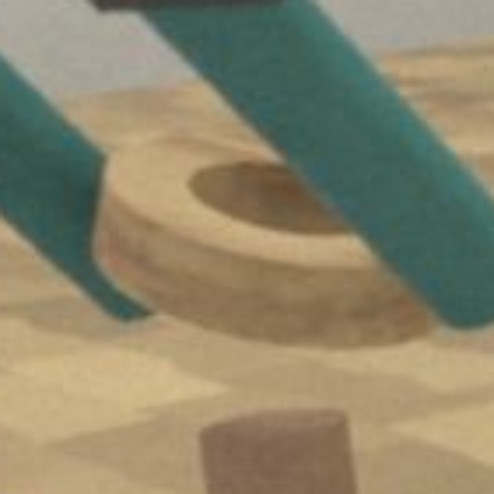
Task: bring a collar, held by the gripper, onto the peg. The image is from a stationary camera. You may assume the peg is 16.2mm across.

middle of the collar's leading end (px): (274, 277)
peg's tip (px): (273, 424)
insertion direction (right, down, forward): [0.09, 0.98, 0.16]
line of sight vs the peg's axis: 79 degrees
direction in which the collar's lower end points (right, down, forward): [-0.24, 0.92, 0.31]
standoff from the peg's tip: 15.6 mm
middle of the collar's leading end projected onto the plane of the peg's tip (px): (292, 414)
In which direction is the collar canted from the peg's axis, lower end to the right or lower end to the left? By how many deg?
16 degrees left
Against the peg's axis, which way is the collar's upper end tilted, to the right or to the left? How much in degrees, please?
16 degrees right
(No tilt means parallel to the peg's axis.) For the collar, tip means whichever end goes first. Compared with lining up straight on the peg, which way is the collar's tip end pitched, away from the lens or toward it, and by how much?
Away from the lens, 14°
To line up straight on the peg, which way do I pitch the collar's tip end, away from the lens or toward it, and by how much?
Toward the lens, 14°
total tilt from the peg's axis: 21 degrees
